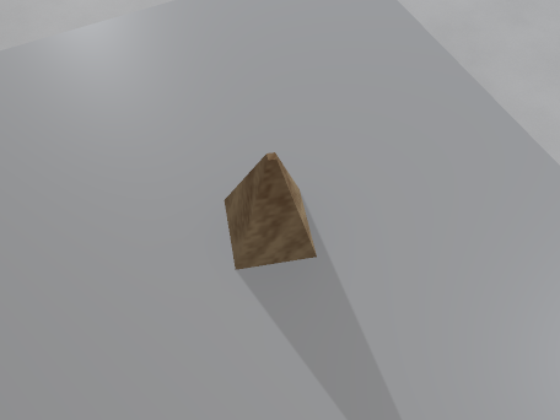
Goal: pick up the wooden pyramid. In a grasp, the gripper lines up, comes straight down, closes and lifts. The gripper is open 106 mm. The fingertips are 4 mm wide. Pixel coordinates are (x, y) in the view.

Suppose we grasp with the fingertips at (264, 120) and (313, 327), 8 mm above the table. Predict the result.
It's held firmly, and lifts cleanly.
